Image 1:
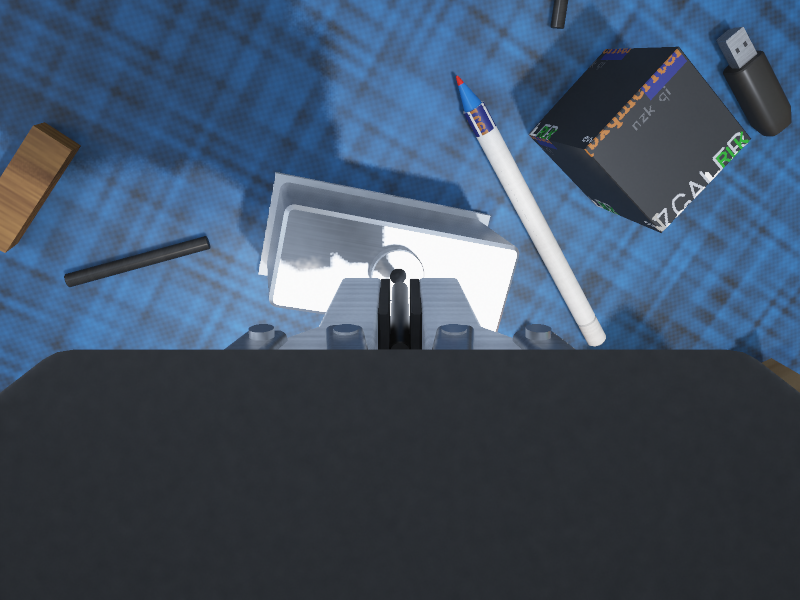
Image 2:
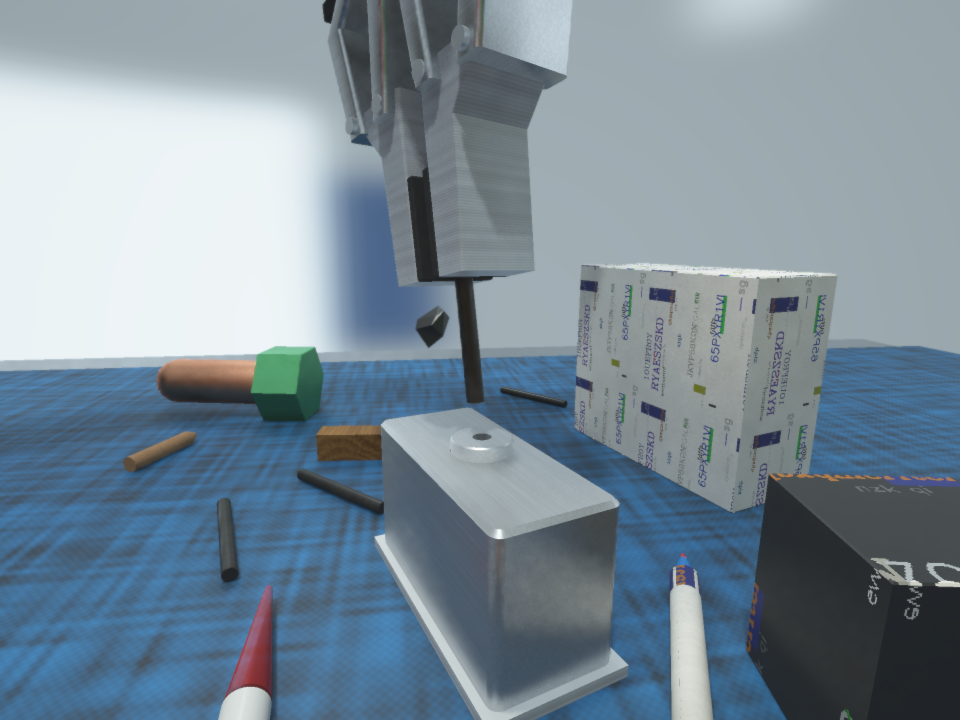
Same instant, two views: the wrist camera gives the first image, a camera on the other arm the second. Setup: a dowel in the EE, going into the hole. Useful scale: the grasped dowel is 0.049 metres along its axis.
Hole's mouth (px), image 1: [398, 276]
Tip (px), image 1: [400, 289]
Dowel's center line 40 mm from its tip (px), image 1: [400, 337]
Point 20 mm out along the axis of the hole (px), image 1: [411, 297]
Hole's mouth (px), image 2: [481, 436]
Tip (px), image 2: [475, 402]
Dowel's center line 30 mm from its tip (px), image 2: [464, 287]
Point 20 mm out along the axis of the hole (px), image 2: [482, 363]
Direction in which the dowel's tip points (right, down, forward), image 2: [0.10, 0.99, 0.05]
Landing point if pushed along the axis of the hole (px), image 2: [475, 436]
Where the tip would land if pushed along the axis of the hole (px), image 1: [394, 279]
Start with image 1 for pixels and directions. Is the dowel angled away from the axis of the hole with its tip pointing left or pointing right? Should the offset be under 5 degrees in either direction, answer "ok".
Right
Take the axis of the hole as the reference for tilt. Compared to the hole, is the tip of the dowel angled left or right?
Right.
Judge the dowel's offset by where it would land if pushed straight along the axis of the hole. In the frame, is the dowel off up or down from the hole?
down
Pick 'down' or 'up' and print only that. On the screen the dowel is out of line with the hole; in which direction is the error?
down
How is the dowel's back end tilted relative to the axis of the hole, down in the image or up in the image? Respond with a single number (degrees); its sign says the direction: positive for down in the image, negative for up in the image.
-2
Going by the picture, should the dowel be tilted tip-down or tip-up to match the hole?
tip-up
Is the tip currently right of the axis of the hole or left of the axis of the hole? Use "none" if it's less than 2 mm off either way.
none
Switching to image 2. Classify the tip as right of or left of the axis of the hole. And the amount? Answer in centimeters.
Left, 0.16 cm
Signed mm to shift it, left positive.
-1.6 mm
